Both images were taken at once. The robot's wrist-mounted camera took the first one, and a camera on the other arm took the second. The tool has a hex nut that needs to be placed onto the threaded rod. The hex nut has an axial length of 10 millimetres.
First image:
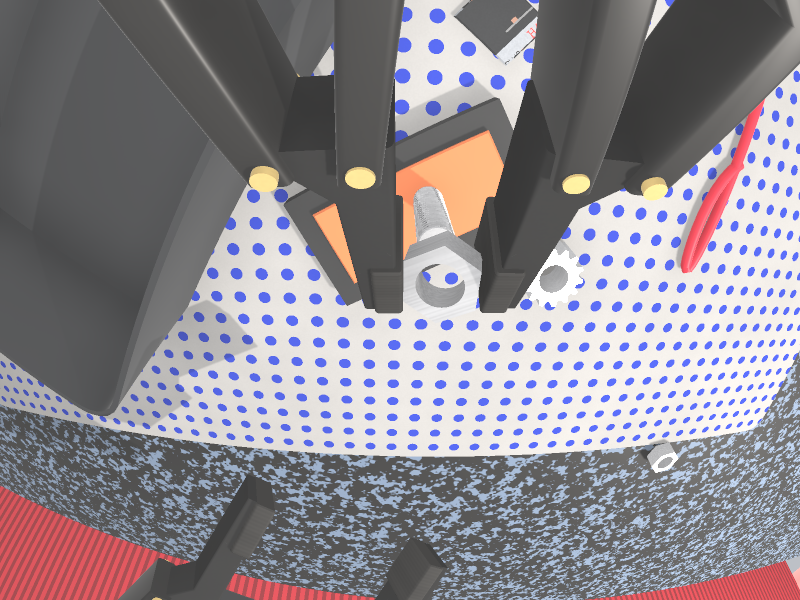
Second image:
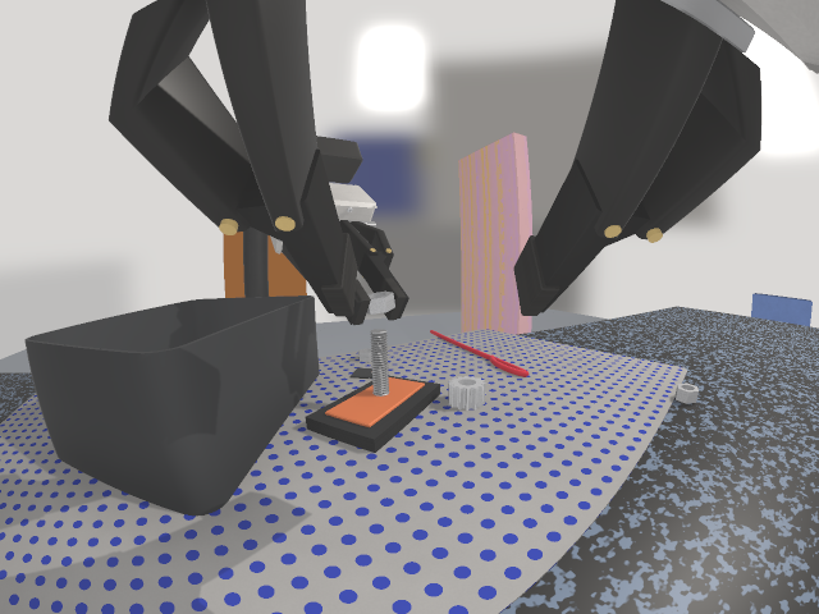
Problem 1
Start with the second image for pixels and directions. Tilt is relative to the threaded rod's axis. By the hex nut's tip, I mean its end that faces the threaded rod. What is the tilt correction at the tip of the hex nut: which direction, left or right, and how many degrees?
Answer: Left, 8.2°
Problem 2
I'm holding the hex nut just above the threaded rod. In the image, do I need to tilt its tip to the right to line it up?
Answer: No
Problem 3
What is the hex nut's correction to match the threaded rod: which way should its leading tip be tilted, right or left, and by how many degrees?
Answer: Left, 8.2 degrees
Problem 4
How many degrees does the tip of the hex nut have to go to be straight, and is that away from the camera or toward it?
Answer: 6.7°, toward the camera
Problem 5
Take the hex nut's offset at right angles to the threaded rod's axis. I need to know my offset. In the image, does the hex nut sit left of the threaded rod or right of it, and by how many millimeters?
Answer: Right of it, 1.0 mm
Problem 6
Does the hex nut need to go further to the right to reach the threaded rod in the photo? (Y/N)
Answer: N
